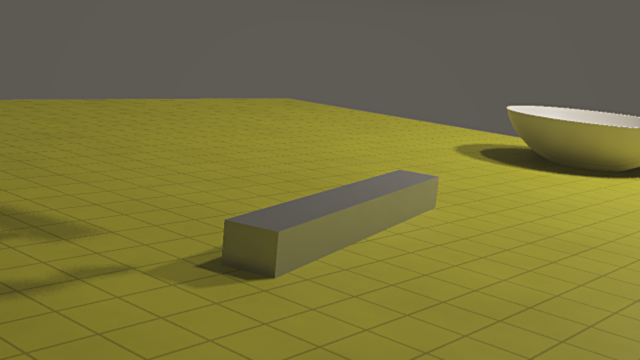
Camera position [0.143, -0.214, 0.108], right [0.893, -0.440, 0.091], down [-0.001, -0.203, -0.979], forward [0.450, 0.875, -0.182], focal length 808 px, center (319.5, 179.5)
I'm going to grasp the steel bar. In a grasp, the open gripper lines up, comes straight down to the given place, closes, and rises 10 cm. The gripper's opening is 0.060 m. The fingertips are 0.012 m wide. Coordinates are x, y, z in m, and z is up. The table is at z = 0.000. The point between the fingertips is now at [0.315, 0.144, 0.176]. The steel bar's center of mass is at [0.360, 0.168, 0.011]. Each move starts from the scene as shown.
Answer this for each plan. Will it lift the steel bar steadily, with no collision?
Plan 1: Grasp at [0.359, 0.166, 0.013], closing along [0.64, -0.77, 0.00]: Yes.
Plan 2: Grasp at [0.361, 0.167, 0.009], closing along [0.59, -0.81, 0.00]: Yes.
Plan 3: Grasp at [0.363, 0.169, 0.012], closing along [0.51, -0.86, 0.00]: Yes.
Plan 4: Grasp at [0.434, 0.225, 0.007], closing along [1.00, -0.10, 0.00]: No.
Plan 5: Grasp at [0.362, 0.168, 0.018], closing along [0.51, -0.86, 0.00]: Yes.
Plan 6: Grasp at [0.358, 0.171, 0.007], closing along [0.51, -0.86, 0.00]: Yes.
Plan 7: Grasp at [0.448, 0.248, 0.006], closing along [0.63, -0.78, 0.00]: No.
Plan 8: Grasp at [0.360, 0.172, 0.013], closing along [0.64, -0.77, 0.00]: Yes.
